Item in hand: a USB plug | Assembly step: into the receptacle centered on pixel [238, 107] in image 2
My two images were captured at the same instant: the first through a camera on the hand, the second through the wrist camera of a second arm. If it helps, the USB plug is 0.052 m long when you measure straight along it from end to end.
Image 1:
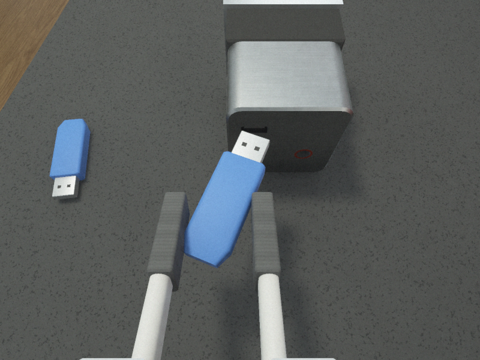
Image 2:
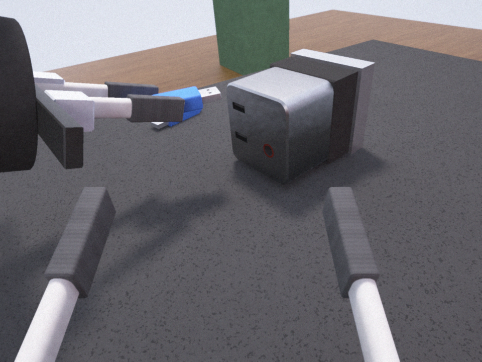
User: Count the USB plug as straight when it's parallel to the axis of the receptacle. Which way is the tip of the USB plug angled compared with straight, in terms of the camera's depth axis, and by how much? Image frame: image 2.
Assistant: Toward the camera, 20°

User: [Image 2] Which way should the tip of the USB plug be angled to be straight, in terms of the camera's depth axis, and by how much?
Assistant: Away from the camera, 20°

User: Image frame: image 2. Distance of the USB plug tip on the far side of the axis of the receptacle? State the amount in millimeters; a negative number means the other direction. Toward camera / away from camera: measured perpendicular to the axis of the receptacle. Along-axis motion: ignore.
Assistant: -5.9

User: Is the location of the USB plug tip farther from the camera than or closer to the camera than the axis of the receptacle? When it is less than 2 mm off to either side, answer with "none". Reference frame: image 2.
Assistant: closer

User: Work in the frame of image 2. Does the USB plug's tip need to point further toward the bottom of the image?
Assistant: No

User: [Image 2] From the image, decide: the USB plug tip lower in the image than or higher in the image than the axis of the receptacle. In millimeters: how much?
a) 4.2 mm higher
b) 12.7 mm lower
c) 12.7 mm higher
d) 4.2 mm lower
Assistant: c

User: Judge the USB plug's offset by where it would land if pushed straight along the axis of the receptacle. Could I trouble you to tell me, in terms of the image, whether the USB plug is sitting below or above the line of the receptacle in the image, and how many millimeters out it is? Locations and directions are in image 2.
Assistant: Above, 12.7 mm
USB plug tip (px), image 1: (255, 138)
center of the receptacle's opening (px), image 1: (254, 129)
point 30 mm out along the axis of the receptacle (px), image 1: (255, 188)
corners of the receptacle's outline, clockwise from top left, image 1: (240, 126), (268, 126), (267, 132), (240, 132)
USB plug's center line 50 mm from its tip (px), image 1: (203, 254)
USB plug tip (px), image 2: (218, 93)
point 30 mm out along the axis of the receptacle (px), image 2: (200, 123)
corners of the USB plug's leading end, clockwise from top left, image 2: (215, 86), (220, 92), (221, 100), (216, 93)
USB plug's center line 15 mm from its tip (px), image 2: (194, 98)
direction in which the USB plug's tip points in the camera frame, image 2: [0.95, -0.25, 0.20]
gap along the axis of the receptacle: 13.9 mm
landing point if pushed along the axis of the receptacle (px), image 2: (236, 86)
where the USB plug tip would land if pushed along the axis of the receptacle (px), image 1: (254, 110)

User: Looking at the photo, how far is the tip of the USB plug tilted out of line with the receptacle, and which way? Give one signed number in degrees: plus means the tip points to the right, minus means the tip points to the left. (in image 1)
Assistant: 22°

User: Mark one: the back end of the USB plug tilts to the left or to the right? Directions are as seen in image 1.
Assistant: left

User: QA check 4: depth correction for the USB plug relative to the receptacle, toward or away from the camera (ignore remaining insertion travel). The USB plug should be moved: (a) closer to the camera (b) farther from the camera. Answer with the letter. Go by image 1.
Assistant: b

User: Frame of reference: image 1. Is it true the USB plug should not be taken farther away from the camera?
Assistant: No
